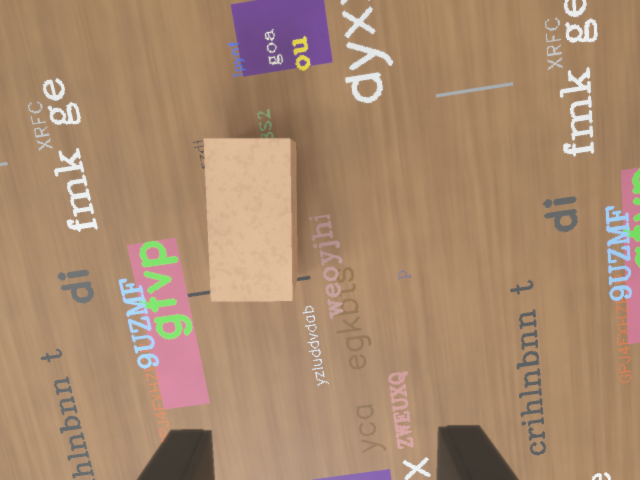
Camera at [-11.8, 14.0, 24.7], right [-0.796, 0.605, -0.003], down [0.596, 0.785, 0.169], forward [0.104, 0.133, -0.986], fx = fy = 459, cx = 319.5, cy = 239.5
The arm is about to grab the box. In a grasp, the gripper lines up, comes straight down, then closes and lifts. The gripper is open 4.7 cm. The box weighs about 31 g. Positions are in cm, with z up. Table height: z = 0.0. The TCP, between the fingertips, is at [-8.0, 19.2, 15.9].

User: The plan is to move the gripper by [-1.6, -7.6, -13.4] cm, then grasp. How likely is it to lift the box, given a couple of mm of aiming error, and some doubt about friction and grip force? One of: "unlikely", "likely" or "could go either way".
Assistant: likely
